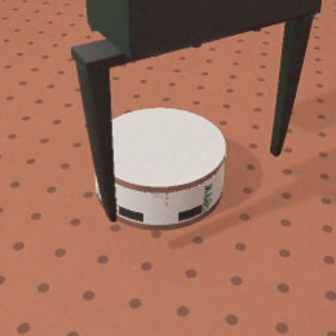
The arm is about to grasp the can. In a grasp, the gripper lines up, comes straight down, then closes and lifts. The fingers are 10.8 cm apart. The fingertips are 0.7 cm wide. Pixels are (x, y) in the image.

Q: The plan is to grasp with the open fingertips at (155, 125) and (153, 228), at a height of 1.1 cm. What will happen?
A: It's held firmly, and lifts cleanly.
